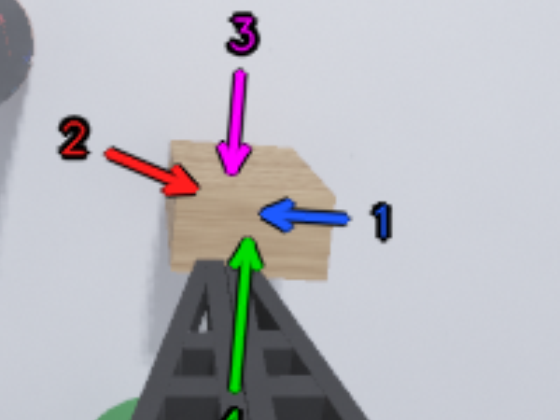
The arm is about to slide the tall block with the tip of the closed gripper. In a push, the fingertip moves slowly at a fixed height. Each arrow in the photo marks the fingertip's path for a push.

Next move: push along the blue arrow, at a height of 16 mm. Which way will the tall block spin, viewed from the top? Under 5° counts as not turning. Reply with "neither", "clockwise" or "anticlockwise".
clockwise

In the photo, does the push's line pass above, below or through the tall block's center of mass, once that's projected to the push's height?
Below it

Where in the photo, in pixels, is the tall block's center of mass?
(238, 201)

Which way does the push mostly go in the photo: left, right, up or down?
left

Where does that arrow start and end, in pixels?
From (344, 219) to (265, 213)
